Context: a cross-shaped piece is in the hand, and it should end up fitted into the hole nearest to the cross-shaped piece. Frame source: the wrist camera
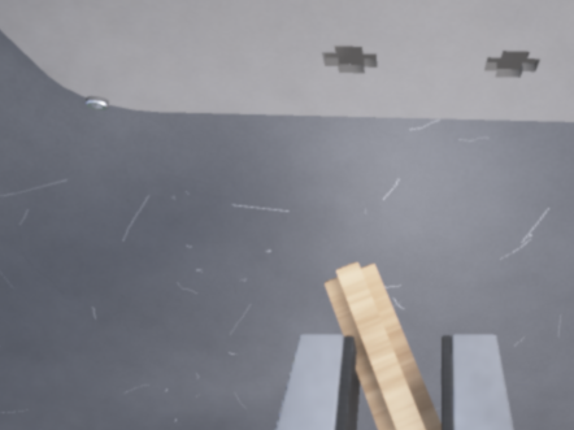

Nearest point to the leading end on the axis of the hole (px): [342, 280]
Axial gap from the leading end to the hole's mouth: 42.2 mm
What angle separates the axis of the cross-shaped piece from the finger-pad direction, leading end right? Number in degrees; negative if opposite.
-22
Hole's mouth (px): [350, 60]
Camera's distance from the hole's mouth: 13.3 cm
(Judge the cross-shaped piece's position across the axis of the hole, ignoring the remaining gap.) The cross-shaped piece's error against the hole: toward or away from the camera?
Toward
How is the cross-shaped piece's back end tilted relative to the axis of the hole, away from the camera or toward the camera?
Toward
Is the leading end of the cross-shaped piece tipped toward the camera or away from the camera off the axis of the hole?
Away
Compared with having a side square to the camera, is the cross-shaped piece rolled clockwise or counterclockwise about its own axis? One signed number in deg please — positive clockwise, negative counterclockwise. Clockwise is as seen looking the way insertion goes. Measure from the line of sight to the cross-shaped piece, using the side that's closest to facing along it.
+1
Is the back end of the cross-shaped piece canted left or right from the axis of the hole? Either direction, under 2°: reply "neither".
Right
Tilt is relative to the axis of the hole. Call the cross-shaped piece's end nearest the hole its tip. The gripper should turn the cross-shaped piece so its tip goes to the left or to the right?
So the tip goes to the right.
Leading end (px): [350, 276]
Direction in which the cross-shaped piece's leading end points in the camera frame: [-0.38, -0.79, 0.47]
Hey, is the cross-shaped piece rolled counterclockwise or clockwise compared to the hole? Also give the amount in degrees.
Counterclockwise, 3°
